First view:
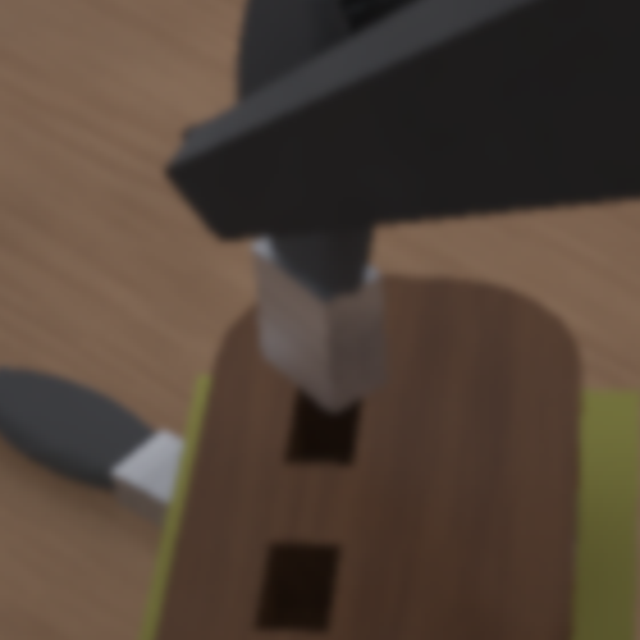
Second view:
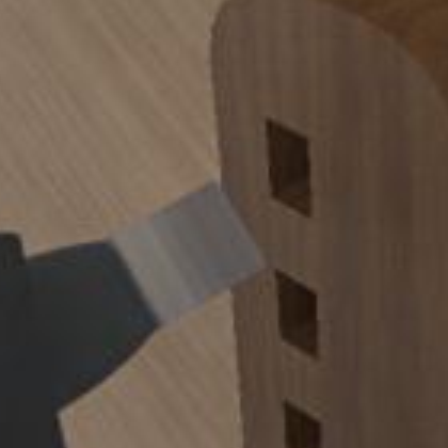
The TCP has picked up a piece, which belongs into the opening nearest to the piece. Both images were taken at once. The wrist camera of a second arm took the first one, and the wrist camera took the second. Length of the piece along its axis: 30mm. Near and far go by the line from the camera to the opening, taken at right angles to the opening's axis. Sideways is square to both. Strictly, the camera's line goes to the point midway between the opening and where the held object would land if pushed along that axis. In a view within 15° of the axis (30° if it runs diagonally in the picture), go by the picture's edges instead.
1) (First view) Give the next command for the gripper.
Roll the piece 44° clockwise, as seen from its rear end. Shift the piece 1.8 mm away from the camera. Then guide it straight in.

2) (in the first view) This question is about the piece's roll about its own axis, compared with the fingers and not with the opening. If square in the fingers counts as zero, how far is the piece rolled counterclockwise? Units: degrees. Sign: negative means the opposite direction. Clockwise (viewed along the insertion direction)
-32

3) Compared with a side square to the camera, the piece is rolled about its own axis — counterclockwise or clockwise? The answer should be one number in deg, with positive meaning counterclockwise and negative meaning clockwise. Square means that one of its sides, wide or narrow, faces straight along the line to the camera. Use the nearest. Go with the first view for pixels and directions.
35
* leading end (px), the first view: (325, 371)
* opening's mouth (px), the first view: (324, 425)
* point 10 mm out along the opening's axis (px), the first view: (317, 311)
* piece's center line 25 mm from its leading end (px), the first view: (299, 48)
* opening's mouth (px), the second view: (289, 168)
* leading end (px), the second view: (229, 229)
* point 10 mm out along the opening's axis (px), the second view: (183, 230)
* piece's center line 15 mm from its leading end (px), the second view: (55, 324)
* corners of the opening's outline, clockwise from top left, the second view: (264, 116), (308, 138), (312, 220), (270, 197)
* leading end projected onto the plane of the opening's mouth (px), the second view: (295, 189)
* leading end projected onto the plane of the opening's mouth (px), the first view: (330, 442)
